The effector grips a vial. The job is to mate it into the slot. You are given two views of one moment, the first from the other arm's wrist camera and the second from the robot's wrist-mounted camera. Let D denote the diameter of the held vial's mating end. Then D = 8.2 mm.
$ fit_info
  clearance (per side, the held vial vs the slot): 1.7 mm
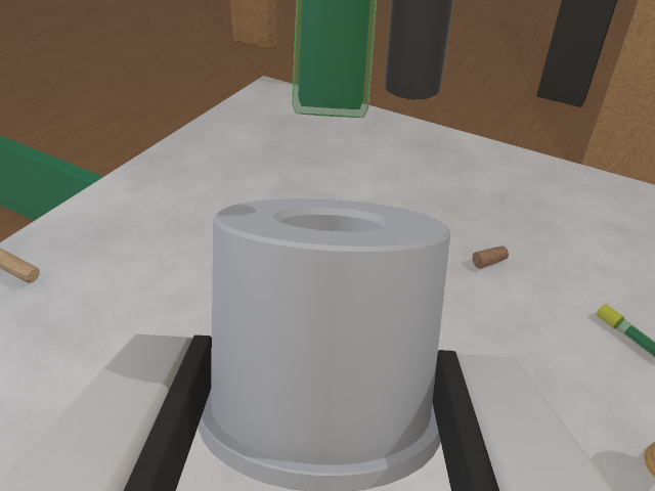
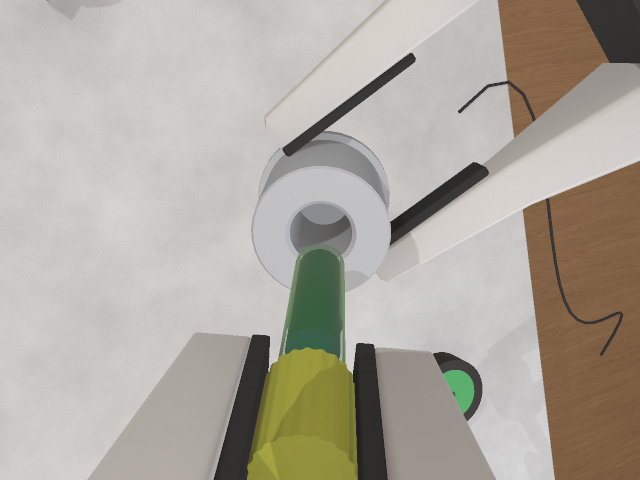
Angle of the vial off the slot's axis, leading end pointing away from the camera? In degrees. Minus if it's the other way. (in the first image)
0
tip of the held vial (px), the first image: (329, 115)
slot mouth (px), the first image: (332, 218)
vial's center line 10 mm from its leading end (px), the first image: (335, 16)
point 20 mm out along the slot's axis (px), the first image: (343, 28)
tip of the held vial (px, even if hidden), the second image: (320, 264)
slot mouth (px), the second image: (320, 234)
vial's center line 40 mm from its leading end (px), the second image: (306, 419)
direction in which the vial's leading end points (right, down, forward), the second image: [0.04, -0.37, 0.93]
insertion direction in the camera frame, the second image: [0.03, -0.37, 0.93]
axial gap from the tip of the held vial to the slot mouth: 11.1 mm
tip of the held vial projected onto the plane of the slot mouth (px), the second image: (322, 239)
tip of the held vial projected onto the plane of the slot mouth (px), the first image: (323, 217)
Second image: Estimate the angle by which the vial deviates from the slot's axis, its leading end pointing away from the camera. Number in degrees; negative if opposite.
0
